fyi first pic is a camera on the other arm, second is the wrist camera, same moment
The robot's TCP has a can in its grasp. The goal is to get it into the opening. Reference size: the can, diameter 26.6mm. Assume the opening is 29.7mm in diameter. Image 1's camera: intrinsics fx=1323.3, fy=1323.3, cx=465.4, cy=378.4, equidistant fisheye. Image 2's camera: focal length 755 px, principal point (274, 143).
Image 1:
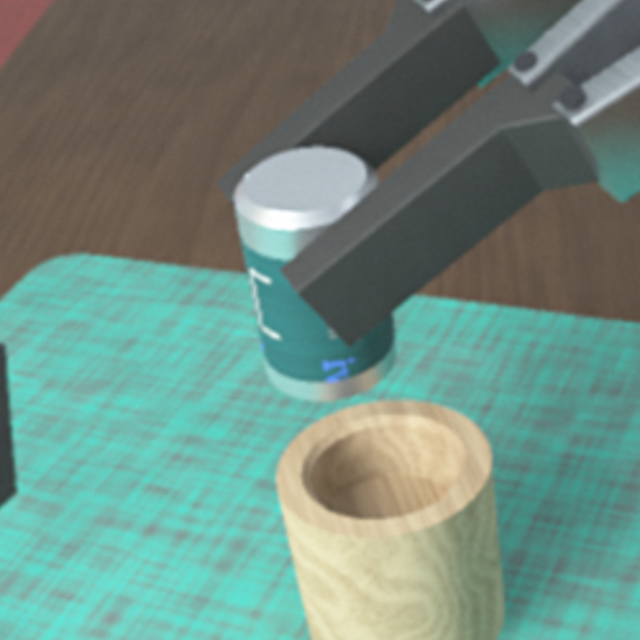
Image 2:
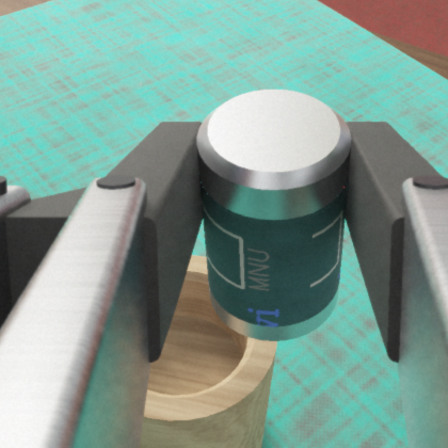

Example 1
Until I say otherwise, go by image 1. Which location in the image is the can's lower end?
(332, 365)
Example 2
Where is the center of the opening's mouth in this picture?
(383, 464)
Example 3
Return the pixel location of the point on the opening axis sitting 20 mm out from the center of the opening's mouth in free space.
(370, 381)
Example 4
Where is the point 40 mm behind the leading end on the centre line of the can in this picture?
(307, 196)
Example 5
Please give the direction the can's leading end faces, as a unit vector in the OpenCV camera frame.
[0.05, 0.76, 0.64]
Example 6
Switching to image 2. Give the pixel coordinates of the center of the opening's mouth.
(179, 329)
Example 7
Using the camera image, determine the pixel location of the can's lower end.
(274, 293)
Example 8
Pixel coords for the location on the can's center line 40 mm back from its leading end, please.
(274, 145)
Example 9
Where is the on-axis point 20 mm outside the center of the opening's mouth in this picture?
(180, 269)
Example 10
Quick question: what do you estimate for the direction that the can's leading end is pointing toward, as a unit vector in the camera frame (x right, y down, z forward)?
[0.00, 0.77, 0.64]
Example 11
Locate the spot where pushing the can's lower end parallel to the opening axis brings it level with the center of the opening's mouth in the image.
(268, 330)
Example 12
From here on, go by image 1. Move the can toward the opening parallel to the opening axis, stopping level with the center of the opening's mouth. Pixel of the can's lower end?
(341, 416)
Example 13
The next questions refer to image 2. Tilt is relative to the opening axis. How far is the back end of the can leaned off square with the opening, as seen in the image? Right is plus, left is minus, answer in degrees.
-5°
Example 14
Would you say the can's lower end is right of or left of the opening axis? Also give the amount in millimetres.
Right, 19.3 mm
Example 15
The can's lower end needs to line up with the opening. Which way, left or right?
Left
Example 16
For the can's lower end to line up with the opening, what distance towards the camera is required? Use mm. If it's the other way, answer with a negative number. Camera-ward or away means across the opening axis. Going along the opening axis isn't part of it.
1.0
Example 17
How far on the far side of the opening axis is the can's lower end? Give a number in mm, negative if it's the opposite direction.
1.0
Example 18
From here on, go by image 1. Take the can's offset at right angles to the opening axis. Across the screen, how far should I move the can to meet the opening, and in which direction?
6.8 mm to the right
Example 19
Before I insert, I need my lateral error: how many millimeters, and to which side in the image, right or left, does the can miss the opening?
6.8 mm, left
